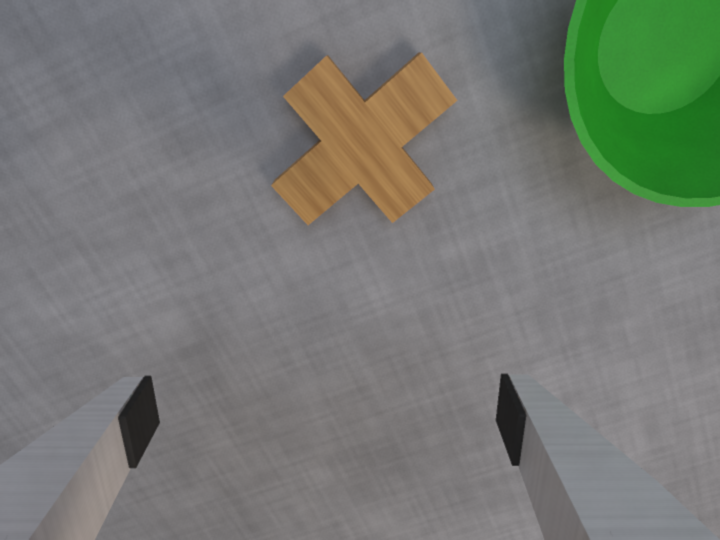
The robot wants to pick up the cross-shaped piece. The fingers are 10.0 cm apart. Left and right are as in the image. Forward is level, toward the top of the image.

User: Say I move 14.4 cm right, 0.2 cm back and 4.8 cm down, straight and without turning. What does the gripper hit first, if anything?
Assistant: Nothing
